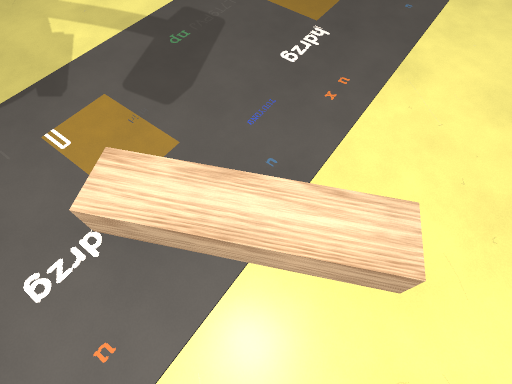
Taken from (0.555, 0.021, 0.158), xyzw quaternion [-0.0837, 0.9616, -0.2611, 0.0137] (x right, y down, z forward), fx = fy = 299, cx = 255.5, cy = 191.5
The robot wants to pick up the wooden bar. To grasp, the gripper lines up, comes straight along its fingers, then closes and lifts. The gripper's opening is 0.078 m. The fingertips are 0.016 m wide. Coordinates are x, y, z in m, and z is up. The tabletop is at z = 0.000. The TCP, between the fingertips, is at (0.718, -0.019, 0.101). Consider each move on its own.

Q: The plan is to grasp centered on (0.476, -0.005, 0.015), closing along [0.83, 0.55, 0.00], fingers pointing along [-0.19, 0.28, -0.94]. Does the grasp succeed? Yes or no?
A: No

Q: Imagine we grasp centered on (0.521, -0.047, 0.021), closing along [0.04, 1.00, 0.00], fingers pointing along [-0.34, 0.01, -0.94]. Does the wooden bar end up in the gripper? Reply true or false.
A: true

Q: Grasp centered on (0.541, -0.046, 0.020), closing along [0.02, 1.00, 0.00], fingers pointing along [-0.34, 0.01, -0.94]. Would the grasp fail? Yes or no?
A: No

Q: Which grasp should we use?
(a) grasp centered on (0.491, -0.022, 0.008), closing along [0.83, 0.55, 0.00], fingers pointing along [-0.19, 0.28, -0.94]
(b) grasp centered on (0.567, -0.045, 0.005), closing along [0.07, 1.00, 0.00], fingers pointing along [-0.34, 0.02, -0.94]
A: (b)

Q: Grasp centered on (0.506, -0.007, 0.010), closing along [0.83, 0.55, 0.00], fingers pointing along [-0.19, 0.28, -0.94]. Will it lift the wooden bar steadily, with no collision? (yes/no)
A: no

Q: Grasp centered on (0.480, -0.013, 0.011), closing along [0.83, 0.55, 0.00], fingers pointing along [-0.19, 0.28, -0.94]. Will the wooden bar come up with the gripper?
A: No

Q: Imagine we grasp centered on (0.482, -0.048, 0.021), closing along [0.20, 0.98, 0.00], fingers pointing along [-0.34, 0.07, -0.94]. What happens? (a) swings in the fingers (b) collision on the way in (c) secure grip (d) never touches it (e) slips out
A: c

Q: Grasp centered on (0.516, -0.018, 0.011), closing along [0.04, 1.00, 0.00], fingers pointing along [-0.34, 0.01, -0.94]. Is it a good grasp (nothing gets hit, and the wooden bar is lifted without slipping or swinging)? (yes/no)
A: no

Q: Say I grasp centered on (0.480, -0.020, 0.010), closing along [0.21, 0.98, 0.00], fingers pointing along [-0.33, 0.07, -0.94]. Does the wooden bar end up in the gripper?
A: No

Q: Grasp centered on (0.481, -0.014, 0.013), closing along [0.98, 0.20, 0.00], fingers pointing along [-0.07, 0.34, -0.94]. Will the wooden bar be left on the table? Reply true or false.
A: true
